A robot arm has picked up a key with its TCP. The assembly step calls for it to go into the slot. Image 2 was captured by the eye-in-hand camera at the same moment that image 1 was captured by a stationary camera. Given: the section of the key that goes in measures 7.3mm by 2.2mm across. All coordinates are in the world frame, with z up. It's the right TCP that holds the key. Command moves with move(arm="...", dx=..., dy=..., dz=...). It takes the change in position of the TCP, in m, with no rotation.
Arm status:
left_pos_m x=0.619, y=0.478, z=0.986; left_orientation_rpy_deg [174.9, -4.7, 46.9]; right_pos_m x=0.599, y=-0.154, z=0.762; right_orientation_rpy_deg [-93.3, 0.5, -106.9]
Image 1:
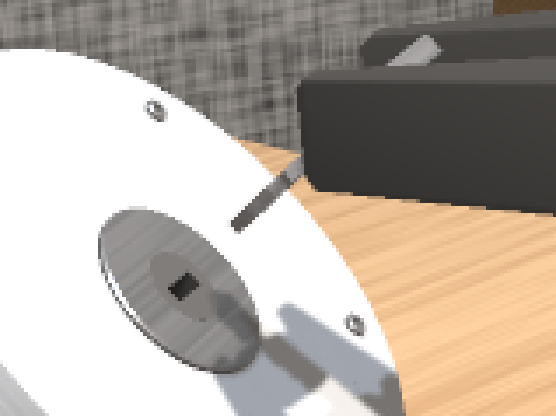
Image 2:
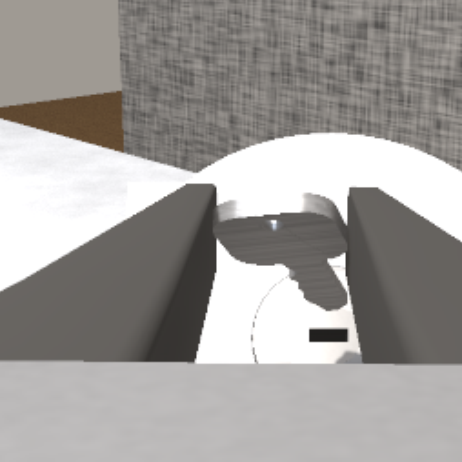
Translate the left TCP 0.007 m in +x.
move(arm="left", dx=0.007, dy=0.000, dz=0.000)
